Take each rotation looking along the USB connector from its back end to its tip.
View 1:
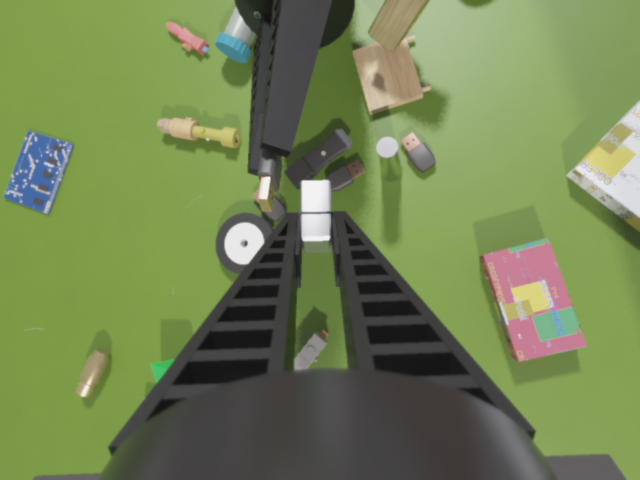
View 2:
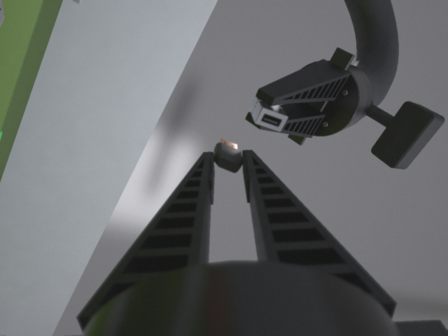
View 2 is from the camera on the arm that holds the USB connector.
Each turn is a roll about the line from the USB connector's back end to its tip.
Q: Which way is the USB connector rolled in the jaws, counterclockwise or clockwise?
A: Clockwise
